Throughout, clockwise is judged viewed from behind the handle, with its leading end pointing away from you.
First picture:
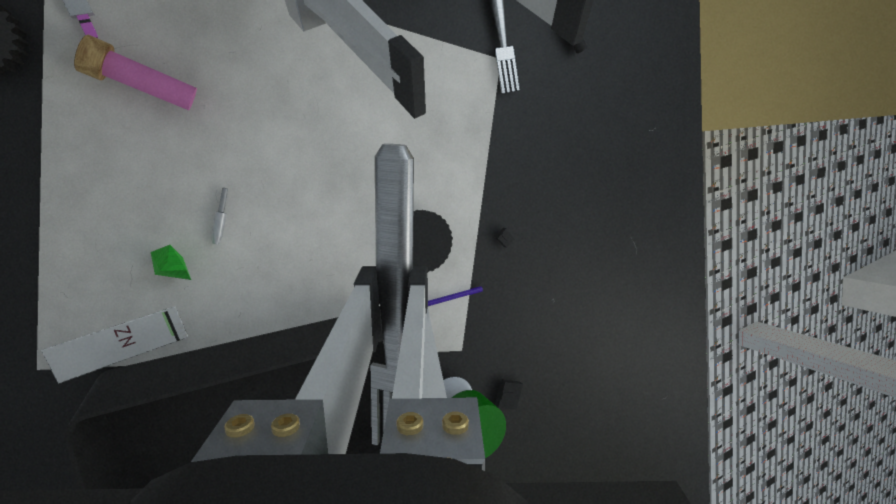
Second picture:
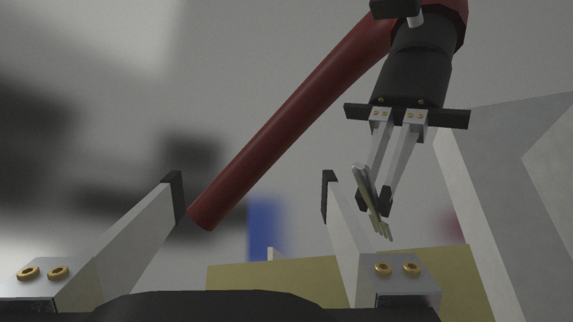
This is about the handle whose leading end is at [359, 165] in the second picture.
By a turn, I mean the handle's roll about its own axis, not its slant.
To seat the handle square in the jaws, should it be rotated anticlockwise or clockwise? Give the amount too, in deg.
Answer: Clockwise, 18°
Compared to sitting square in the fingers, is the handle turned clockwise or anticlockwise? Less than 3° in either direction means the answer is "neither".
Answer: Anticlockwise
